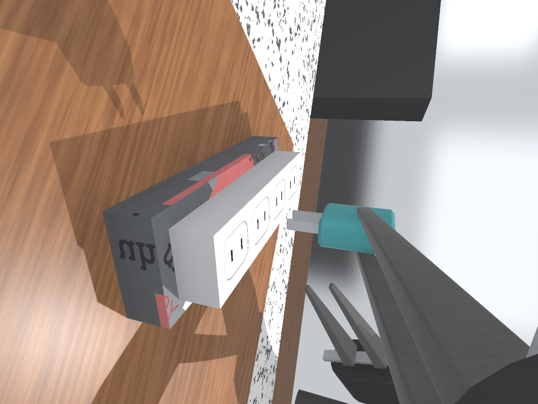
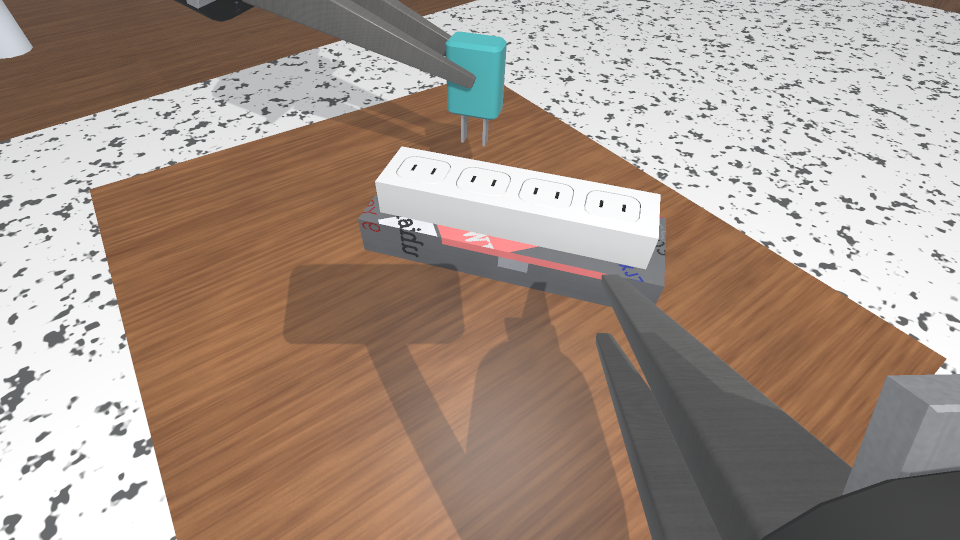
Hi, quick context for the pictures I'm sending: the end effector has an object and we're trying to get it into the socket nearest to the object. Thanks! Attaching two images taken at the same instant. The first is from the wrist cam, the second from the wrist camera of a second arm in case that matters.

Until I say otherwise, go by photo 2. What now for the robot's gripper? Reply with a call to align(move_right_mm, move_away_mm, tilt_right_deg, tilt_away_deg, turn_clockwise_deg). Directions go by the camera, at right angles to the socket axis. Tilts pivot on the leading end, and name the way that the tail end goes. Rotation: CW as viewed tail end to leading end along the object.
align(6.0, -8.7, 0, 0, 0)
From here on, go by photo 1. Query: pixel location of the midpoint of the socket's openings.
[261, 219]
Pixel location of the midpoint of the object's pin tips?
[289, 219]
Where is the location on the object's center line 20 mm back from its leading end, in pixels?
[324, 223]
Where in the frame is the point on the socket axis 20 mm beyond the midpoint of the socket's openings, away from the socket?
[292, 223]
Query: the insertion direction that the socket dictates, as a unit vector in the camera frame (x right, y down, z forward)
[-0.95, -0.11, 0.30]
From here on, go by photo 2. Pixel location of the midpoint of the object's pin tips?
[474, 142]
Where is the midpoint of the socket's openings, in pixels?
[483, 181]
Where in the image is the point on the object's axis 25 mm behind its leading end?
[475, 100]
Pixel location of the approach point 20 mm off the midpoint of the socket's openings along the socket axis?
[484, 151]
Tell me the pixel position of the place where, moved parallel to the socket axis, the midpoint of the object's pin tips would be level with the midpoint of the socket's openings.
[473, 172]
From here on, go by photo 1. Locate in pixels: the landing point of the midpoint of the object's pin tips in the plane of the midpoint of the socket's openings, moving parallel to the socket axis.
[256, 215]
